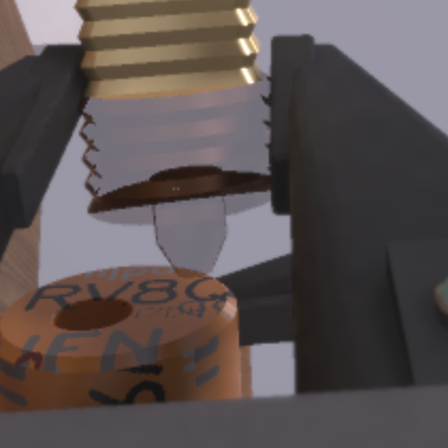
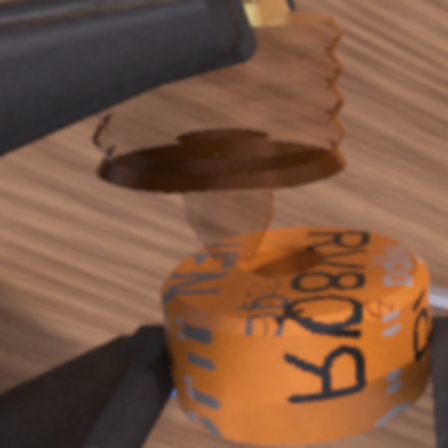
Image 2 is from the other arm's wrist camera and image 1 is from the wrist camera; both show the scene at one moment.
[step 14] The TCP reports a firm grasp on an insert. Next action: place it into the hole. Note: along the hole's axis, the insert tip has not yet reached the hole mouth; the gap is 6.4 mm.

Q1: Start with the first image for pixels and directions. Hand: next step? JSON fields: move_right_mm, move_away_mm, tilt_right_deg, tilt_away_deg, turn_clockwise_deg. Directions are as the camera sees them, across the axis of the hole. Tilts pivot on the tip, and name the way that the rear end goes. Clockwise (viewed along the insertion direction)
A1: {"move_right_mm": -14.1, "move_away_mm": 5.6, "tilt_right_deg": 2, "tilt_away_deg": -2, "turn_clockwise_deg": 0}
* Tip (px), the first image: (195, 271)
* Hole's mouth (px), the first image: (92, 313)
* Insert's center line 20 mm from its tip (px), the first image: (181, 128)
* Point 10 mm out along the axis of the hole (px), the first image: (88, 244)
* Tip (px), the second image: (233, 256)
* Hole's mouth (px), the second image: (281, 259)
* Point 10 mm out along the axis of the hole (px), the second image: (274, 187)
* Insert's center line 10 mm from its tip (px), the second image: (226, 170)
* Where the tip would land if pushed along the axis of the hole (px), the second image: (239, 307)
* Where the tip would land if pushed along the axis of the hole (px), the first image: (197, 316)

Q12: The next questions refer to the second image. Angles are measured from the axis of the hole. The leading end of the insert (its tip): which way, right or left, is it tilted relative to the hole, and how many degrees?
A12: Left, 2°
